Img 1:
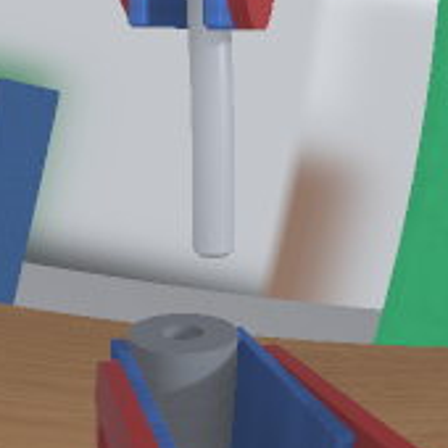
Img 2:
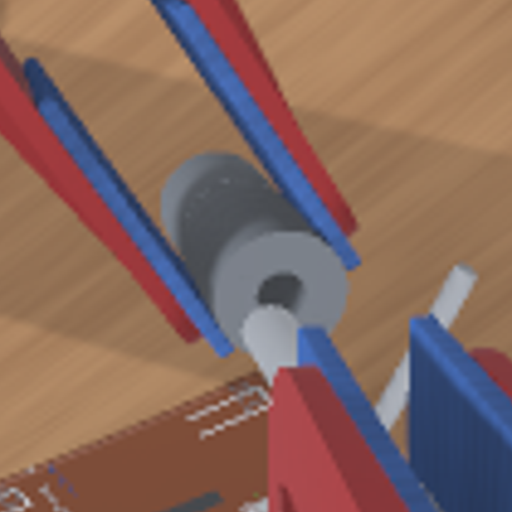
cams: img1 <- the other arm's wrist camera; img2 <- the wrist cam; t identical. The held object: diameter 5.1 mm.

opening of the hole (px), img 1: [182, 332]
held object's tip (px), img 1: [213, 254]
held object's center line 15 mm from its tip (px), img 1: [213, 131]
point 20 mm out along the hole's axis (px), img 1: [183, 179]
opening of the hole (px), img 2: [281, 296]
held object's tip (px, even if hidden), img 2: [267, 327]
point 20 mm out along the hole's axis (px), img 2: [336, 370]
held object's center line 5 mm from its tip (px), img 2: [279, 346]
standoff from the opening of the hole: 11.1 mm
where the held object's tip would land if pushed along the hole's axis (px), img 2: [241, 288]
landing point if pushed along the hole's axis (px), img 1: [211, 339]

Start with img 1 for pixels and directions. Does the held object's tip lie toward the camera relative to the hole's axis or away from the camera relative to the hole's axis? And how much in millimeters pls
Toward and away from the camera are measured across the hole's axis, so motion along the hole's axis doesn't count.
toward, 2.4 mm

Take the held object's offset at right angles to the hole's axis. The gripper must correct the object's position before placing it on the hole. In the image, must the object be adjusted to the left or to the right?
To the left

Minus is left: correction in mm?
-3.7 mm

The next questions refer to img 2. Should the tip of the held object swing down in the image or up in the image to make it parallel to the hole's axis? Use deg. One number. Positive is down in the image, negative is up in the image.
-1
